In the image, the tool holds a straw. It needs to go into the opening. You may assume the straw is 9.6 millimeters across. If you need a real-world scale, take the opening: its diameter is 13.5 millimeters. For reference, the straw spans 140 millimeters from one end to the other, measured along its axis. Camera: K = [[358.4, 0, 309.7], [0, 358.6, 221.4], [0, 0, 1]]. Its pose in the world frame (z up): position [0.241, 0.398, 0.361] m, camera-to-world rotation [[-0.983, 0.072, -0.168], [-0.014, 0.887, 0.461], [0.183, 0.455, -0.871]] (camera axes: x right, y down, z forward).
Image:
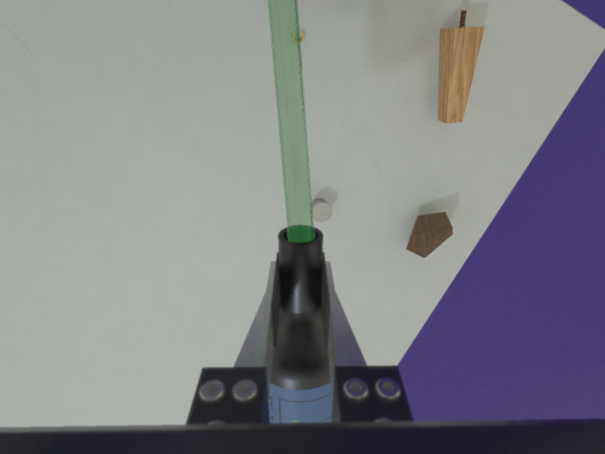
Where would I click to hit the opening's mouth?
(300, 235)

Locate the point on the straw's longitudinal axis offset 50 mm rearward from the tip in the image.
(290, 94)

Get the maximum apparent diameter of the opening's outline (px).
35 px

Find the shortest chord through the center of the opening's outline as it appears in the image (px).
17 px

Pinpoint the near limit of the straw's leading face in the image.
(301, 242)

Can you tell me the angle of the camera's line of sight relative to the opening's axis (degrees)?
61°

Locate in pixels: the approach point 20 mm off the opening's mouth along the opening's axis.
(300, 186)

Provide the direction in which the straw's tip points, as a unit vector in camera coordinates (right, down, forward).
[0.07, 0.98, 0.16]

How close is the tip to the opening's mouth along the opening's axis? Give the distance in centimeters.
0.28 cm

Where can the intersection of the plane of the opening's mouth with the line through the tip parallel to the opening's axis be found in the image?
(301, 246)

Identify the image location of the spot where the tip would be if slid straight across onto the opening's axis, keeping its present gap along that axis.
(300, 228)

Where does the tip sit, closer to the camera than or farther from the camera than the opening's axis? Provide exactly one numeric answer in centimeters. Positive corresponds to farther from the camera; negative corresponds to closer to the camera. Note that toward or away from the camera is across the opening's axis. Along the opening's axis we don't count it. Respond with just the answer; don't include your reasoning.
-0.81

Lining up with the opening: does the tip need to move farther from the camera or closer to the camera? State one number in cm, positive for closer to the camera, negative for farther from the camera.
-0.81

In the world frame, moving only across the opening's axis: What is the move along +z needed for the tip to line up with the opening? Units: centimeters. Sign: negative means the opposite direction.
-0.81

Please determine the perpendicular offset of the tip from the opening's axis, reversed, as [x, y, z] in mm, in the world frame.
[-1.0, 0.1, -8.1]

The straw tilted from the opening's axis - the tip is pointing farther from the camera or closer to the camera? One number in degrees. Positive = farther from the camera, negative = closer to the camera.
-18

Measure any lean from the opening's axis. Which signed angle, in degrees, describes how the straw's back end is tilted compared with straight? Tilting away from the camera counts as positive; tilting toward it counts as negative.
+18°

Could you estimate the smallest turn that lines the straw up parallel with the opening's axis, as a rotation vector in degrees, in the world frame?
[-18, 0, -2]

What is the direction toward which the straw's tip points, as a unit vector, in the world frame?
[-0.03, 0.95, 0.32]

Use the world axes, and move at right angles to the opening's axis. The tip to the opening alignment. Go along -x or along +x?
-x

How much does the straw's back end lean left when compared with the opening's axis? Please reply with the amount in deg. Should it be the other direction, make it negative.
5

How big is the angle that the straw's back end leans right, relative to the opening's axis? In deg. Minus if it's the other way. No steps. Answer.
-5
